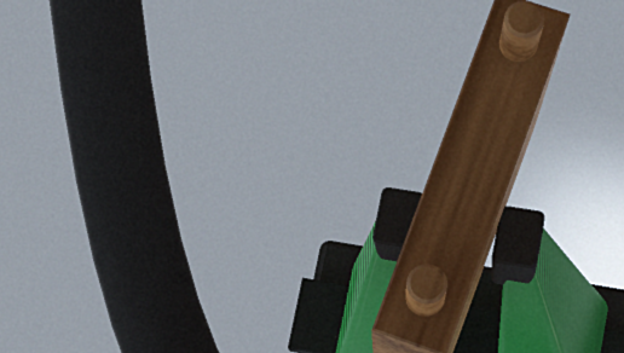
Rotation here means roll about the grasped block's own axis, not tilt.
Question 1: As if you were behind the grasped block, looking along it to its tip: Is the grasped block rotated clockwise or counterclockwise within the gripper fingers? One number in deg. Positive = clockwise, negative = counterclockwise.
-9
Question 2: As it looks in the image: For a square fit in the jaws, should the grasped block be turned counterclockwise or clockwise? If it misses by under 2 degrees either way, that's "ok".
counterclockwise
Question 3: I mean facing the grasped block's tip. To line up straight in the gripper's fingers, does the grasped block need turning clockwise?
no
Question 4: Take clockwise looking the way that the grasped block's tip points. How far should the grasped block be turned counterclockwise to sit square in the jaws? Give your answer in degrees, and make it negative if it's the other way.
-9
